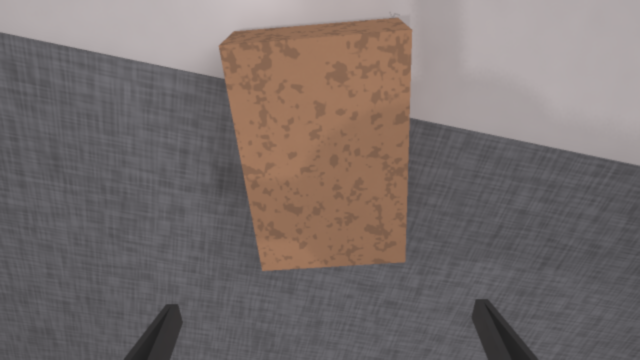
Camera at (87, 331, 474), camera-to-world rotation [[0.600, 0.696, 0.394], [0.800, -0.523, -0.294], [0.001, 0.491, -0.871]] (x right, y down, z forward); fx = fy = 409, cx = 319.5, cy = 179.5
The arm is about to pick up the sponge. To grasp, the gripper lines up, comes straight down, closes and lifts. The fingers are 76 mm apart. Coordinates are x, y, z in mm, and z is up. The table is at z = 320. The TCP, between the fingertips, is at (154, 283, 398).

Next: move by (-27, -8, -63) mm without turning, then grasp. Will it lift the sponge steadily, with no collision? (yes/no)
no
